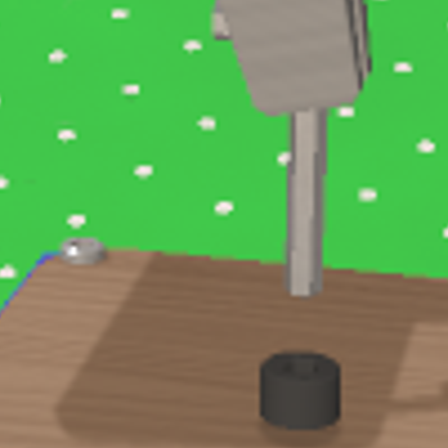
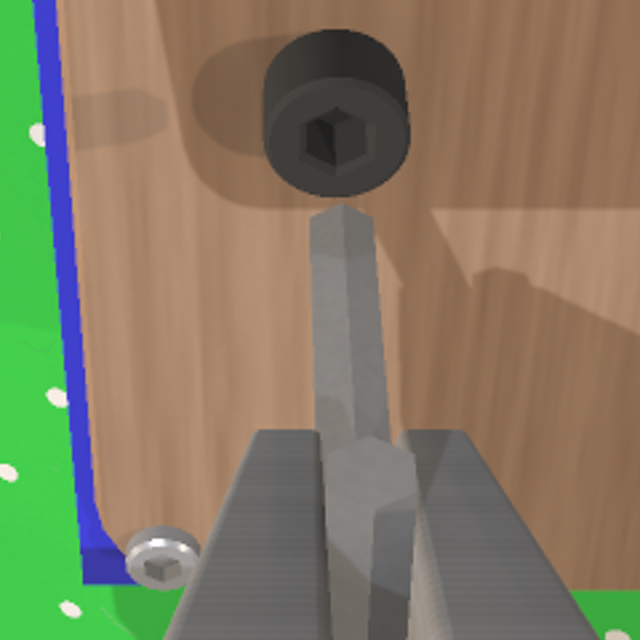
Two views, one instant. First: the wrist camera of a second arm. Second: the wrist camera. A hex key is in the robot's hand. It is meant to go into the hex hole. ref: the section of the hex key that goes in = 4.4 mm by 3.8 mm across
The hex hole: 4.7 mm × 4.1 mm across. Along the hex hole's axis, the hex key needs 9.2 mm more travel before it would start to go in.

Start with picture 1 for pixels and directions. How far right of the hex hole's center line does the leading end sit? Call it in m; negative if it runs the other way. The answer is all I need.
0.000
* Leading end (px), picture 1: (302,291)
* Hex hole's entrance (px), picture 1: (301,365)
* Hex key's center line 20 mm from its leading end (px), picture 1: (308,123)
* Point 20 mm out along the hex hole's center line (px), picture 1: (306,202)
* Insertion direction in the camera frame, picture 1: [-0.06, 0.86, 0.50]
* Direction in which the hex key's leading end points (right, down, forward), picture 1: [-0.06, 0.86, 0.50]
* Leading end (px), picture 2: (340,229)
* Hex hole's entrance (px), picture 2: (337,142)
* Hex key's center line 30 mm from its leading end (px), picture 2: (363,622)
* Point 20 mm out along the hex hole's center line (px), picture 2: (349,348)
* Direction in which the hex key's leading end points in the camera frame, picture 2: [0.00, -0.57, 0.82]
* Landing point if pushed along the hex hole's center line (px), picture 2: (336,141)
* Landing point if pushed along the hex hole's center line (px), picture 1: (300,365)
